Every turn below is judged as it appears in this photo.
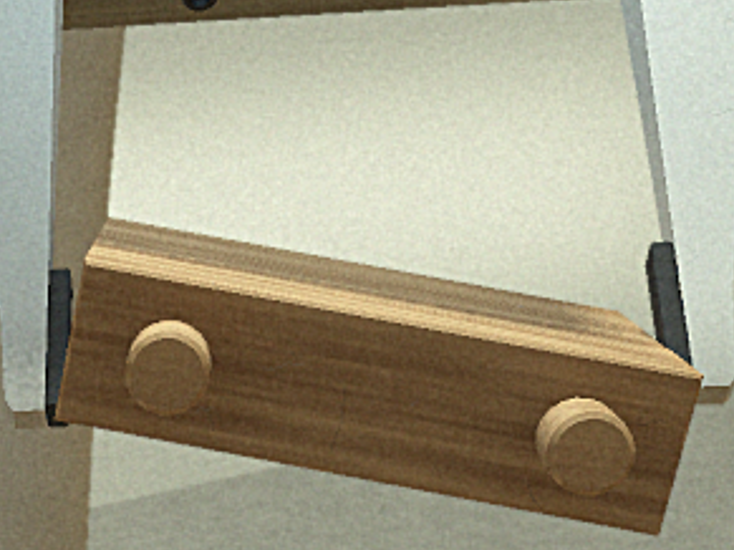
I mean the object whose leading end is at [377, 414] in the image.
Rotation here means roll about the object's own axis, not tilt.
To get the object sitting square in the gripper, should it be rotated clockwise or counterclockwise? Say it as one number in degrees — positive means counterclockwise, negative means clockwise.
+13

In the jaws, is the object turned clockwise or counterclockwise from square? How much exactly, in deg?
13° clockwise
